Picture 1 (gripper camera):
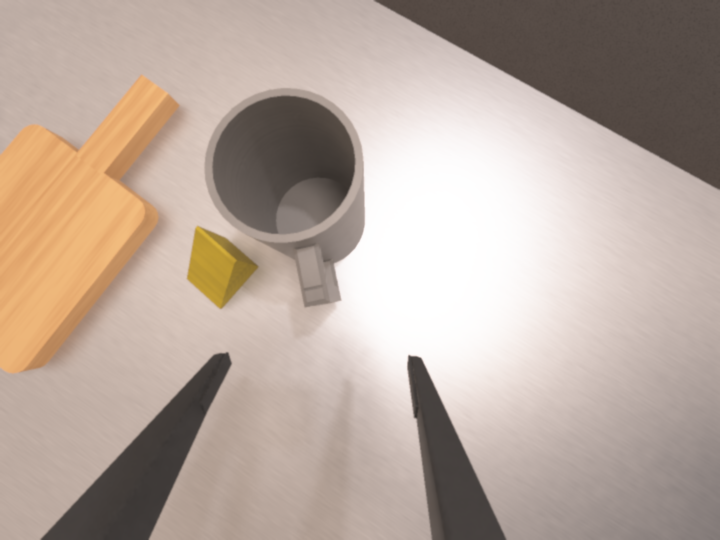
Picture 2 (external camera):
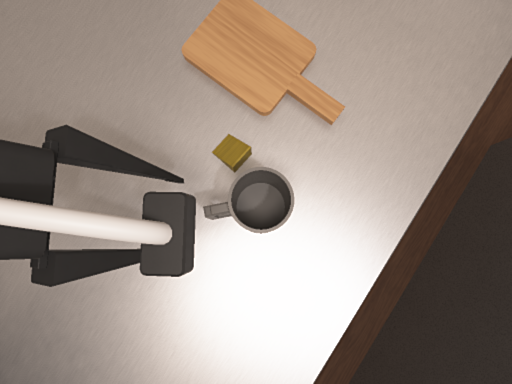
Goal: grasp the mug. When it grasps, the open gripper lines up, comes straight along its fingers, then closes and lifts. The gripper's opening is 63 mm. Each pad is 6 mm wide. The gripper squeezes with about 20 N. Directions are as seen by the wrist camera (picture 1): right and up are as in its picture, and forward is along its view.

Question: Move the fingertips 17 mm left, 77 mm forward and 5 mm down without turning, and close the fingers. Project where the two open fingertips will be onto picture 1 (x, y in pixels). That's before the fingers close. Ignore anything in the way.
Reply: [256, 329] and [359, 331]

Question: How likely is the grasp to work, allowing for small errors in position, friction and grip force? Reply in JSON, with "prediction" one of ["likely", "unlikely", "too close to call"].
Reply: {"prediction": "unlikely"}

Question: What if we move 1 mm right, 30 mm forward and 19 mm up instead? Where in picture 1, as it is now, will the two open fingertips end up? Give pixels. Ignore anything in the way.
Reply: [259, 297] and [398, 298]

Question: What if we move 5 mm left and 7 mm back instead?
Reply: [206, 363] and [394, 366]

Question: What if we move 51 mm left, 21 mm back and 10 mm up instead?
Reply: [20, 344] and [236, 347]

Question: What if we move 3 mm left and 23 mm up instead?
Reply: [222, 294] and [399, 295]

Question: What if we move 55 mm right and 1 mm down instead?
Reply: [384, 360] and [563, 363]

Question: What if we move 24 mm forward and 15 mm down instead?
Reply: [253, 377] and [398, 379]

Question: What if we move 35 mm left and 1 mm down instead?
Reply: [131, 360] and [306, 363]

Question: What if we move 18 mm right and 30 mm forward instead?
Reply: [298, 338] and [437, 340]
